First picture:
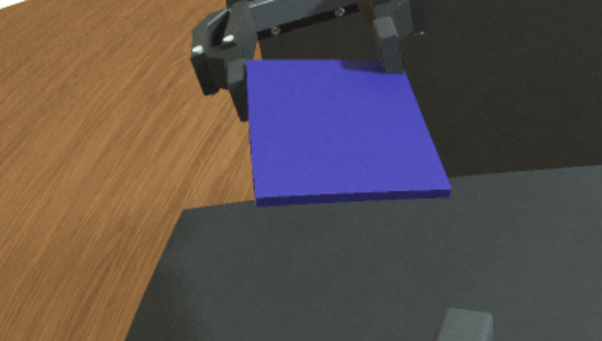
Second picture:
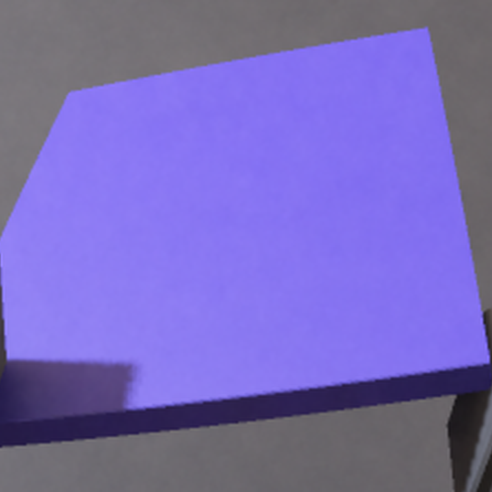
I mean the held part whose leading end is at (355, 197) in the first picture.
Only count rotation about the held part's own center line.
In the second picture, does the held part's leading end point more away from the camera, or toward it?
Away
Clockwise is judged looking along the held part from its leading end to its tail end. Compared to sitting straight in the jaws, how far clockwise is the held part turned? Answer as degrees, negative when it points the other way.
19
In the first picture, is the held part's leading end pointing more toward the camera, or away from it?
Toward
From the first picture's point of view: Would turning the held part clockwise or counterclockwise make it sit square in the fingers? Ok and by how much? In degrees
Counterclockwise, 19 degrees
